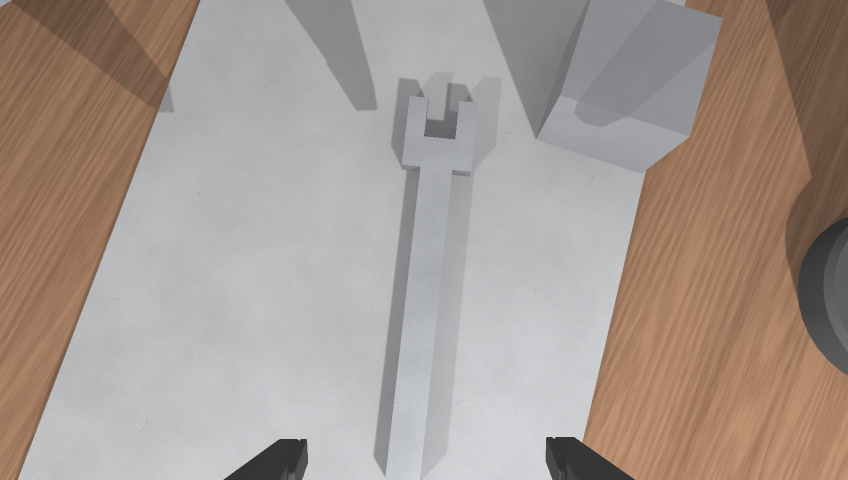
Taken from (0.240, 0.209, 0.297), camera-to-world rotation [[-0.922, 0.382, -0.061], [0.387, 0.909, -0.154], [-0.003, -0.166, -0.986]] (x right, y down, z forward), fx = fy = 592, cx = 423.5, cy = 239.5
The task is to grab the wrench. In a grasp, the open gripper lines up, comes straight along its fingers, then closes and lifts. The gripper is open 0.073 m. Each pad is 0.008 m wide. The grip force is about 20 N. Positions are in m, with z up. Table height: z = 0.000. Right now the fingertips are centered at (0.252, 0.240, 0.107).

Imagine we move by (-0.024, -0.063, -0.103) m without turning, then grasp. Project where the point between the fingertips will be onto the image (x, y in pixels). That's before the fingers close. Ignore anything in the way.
(421, 269)

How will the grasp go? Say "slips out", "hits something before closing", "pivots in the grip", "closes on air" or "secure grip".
secure grip

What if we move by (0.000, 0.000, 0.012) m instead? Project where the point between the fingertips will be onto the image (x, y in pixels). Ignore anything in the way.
(426, 456)

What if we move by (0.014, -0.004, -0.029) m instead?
(384, 440)

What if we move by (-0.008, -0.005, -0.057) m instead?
(440, 403)

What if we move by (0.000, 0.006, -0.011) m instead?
(433, 461)
